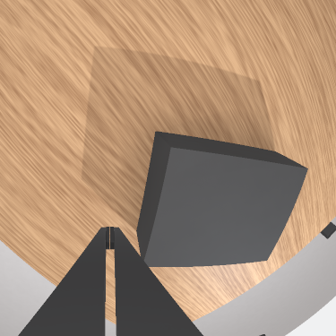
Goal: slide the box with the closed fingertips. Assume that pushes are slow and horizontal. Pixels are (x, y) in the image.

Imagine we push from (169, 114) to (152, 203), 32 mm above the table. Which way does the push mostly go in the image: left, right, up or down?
down

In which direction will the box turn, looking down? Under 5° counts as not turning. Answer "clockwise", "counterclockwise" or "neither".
counterclockwise
